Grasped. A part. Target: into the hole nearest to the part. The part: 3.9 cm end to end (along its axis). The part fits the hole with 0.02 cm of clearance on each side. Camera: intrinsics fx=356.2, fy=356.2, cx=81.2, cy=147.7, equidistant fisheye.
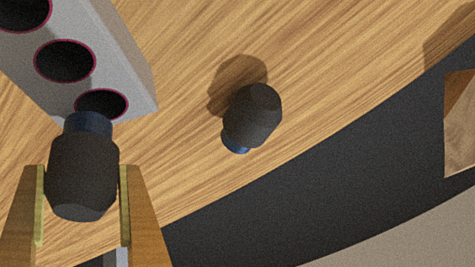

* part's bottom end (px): [89, 120]
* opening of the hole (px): [101, 106]
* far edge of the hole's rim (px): [101, 121]
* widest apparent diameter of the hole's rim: 50 px
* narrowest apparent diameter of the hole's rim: 31 px
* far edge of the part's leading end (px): [89, 130]
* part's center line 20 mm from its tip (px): [83, 165]
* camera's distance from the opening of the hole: 13.7 cm
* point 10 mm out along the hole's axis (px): [102, 127]
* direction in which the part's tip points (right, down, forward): [0.11, -0.84, 0.52]
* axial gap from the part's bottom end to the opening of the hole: 3.5 mm
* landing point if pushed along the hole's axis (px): [89, 113]
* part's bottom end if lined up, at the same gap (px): [101, 113]
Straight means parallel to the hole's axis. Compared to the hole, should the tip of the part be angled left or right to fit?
Left.
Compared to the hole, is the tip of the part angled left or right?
Right.
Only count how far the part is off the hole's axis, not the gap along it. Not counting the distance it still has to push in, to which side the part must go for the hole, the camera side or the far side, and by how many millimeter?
To the camera side, 4.2 mm.
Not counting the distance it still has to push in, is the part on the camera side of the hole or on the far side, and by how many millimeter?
On the far side, 4.2 mm.
